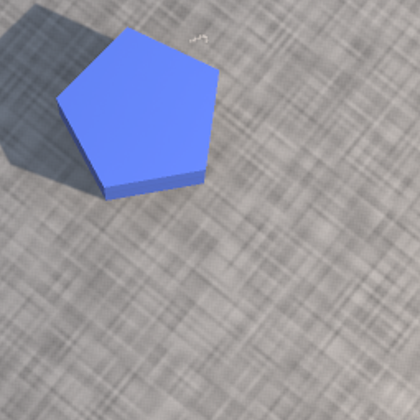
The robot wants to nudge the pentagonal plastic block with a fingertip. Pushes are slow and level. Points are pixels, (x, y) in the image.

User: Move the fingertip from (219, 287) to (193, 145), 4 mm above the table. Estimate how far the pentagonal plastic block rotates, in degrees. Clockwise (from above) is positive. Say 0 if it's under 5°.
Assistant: -26

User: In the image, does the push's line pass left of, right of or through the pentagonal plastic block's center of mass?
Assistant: Right of it

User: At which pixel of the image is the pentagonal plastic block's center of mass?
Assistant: (142, 118)
